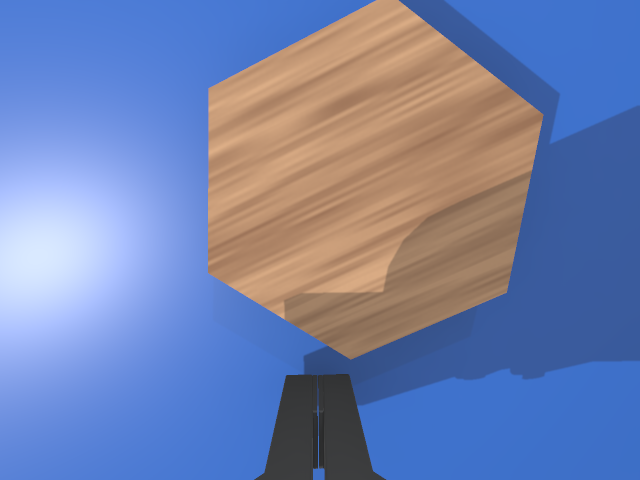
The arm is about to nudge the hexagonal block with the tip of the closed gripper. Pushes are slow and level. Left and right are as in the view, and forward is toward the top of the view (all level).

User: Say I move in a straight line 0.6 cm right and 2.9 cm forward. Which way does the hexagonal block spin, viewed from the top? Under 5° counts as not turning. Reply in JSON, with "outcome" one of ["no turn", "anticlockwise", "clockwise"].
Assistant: {"outcome": "no turn"}

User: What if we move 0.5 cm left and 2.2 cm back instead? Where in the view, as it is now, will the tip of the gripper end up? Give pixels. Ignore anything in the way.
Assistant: [298, 471]

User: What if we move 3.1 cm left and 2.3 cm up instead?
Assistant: [164, 473]
